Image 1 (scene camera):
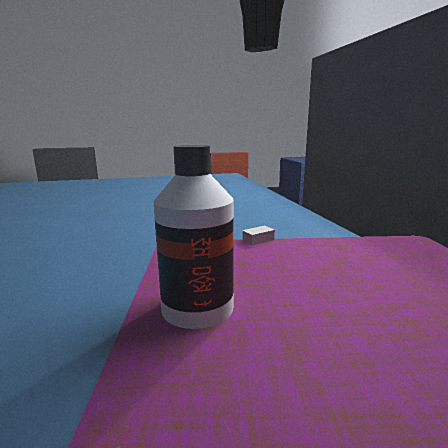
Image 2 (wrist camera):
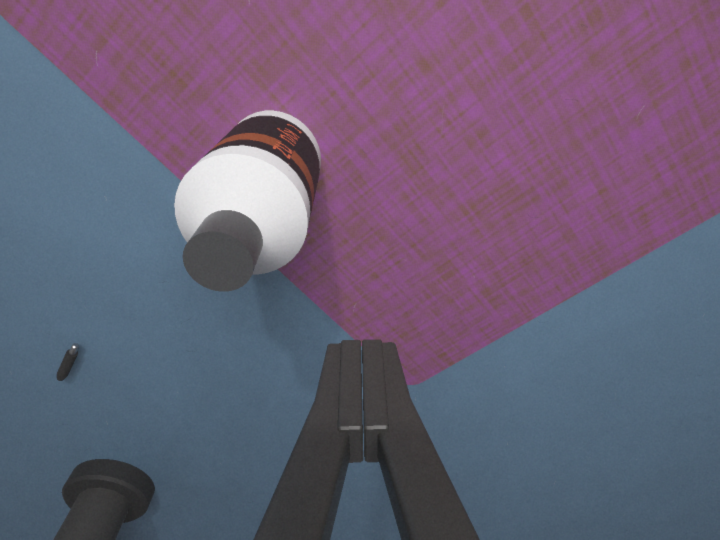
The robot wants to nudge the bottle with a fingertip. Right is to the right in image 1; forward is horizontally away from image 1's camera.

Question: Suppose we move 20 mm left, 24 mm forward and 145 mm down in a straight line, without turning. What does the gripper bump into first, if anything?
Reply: The bottle
